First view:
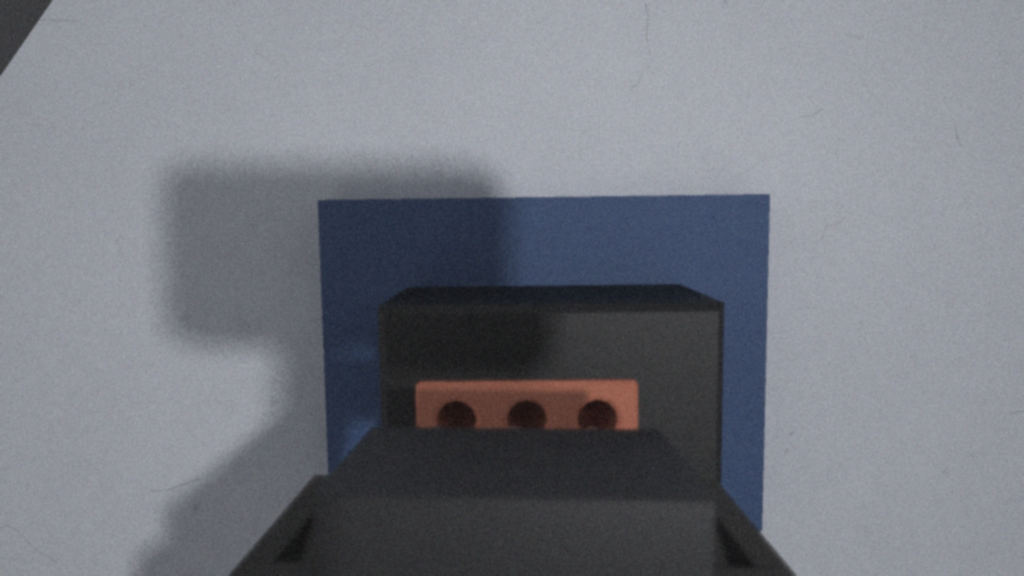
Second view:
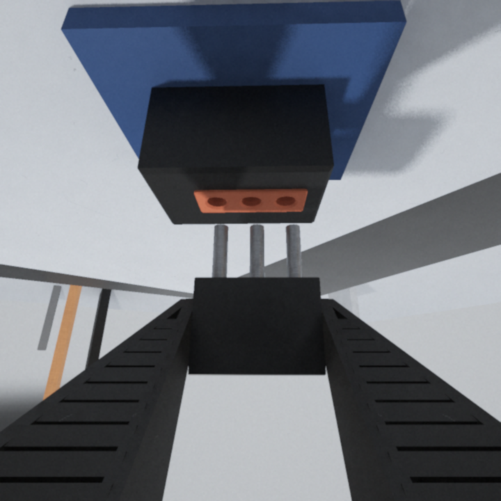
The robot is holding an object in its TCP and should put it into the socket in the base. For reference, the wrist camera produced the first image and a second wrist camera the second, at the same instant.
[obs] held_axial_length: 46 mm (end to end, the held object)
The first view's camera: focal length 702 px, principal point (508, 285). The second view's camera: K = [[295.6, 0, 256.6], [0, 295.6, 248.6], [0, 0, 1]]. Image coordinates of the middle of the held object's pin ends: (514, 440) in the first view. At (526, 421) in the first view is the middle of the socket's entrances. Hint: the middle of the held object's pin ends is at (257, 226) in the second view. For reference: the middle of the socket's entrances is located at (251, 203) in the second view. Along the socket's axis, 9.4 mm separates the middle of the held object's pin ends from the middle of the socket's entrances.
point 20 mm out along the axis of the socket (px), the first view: (528, 462)
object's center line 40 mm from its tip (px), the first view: (514, 543)
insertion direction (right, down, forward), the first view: [0.01, -0.10, 1.00]
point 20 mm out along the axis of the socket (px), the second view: (251, 256)
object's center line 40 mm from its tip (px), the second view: (257, 353)
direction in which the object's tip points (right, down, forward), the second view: [0.00, -0.95, 0.31]
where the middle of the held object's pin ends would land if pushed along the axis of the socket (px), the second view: (257, 202)
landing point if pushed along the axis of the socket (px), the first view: (515, 423)

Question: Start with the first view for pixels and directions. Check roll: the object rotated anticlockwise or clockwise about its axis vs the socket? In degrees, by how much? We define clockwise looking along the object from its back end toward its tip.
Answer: clockwise, 1.1 degrees

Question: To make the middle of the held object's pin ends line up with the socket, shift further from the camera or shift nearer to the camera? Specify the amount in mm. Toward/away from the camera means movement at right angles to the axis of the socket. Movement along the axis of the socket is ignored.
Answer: 0 mm

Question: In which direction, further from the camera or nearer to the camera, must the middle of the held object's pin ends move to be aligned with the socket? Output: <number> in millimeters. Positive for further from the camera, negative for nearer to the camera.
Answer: 0

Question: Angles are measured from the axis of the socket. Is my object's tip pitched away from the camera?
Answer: Yes.

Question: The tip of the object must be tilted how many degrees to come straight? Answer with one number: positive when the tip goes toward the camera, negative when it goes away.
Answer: +3.7°
